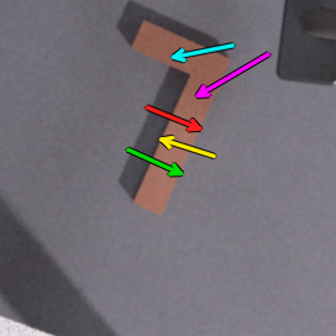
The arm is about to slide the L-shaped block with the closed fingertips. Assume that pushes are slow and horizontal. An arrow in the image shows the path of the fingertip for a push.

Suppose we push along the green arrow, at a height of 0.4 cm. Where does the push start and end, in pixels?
From [128, 149] to [180, 173]

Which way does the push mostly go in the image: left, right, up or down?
right

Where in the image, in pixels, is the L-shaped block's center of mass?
[178, 107]

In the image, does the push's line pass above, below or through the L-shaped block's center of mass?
Below it

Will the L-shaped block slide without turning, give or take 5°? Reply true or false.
false
